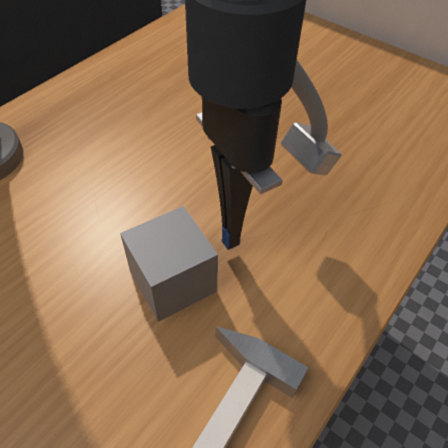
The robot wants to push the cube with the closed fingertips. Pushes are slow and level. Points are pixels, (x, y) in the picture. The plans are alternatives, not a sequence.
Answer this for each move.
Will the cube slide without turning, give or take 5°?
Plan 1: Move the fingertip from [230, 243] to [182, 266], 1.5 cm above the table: Yes.
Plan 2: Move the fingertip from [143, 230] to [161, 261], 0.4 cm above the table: Yes.
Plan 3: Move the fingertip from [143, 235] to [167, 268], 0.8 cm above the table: Yes.
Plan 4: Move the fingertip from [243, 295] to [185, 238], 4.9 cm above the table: No.
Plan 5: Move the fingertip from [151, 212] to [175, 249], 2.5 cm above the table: No.
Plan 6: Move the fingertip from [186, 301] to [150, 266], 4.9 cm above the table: No.
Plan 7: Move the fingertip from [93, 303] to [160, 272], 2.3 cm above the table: Yes.
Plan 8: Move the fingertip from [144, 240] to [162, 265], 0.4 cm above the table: Yes.
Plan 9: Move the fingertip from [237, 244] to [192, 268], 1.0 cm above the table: Yes.
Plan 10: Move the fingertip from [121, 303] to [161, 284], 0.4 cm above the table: Yes.
